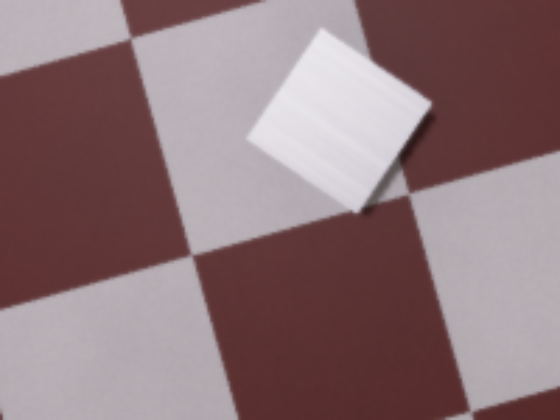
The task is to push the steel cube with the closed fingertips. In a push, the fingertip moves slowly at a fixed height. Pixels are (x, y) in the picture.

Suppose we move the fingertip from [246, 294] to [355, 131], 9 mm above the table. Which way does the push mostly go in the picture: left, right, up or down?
up

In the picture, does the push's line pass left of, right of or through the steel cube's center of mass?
Right of it

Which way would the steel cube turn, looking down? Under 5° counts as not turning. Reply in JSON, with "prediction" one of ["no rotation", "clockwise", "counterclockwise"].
{"prediction": "counterclockwise"}
